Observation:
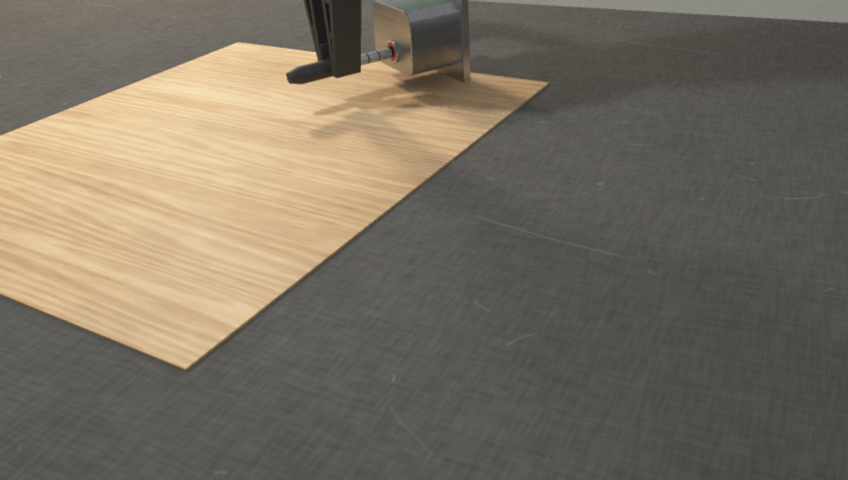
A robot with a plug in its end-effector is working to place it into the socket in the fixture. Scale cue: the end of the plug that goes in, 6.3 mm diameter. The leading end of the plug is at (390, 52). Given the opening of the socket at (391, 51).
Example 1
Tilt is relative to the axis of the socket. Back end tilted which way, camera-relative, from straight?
Toward the camera.

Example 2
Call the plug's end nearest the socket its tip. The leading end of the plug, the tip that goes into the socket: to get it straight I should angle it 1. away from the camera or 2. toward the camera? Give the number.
2

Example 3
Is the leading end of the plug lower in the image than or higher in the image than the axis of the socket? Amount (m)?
0.001 m lower
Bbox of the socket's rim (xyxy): [389, 45, 394, 57]
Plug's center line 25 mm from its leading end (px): (355, 61)
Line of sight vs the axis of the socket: 63°
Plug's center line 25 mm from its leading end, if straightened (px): (354, 61)
